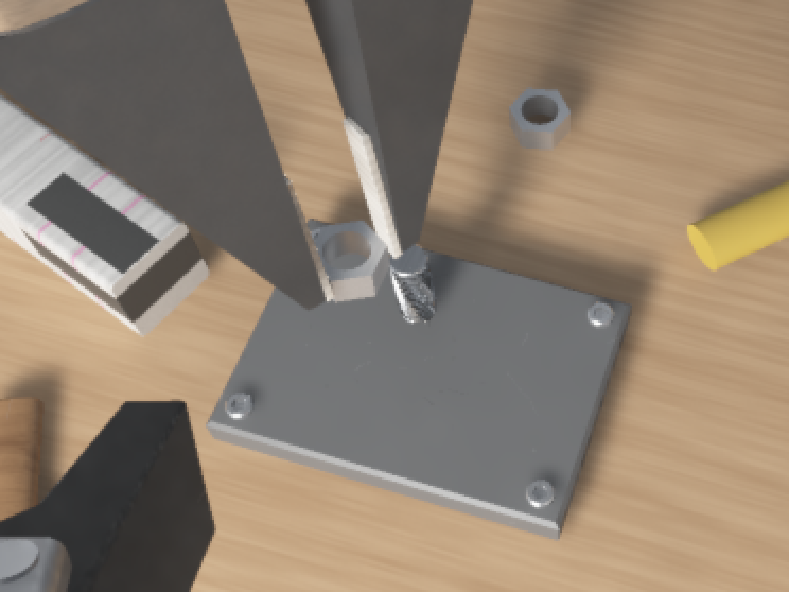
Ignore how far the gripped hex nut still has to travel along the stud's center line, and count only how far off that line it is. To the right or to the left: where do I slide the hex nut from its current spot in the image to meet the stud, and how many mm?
To the right, 11.2 mm

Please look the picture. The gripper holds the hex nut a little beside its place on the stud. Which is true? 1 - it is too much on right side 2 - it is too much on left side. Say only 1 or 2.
2

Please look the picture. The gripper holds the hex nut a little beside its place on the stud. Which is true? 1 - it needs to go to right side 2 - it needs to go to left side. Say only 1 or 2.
1

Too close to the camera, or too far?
Too close.

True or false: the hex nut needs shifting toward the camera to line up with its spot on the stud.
False

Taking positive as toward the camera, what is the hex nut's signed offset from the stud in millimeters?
+4.6 mm
